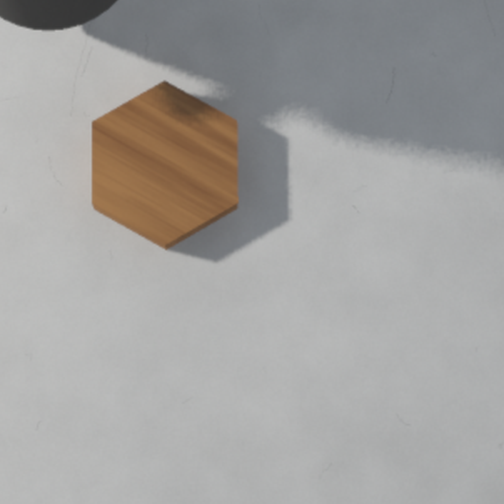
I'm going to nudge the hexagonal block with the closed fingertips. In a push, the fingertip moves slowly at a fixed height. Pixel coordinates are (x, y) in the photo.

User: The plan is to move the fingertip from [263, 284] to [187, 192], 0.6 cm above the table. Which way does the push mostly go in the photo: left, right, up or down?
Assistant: up

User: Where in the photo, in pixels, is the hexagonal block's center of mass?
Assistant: [165, 165]

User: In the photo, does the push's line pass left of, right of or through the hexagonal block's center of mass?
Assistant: Through it

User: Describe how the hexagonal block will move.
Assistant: It slides along with almost no turn.
